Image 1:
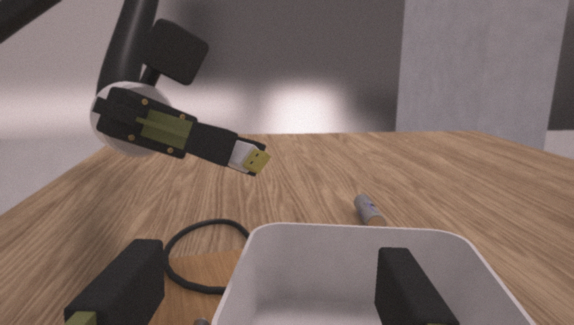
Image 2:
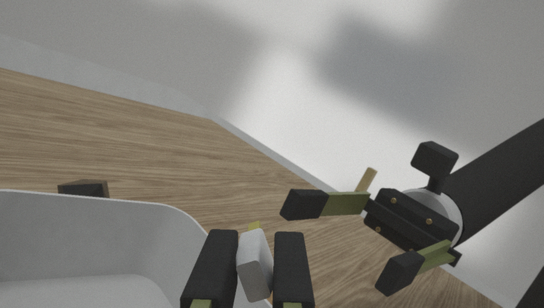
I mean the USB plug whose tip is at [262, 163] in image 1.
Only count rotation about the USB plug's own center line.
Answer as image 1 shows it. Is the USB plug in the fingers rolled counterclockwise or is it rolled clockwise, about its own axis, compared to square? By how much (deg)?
Clockwise, 20°

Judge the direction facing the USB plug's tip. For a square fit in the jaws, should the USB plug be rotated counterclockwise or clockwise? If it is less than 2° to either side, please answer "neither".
Counterclockwise

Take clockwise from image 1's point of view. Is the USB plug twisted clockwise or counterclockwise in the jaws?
Clockwise

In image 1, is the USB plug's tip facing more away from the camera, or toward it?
Toward

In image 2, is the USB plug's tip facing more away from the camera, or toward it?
Away
